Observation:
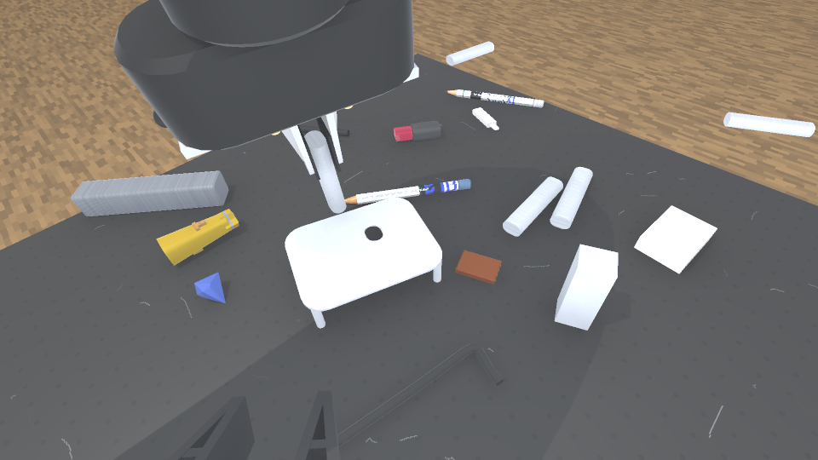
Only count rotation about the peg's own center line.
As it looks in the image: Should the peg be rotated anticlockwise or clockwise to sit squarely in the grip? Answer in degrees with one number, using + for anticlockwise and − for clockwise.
-7
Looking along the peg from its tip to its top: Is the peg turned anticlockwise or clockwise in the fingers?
Clockwise
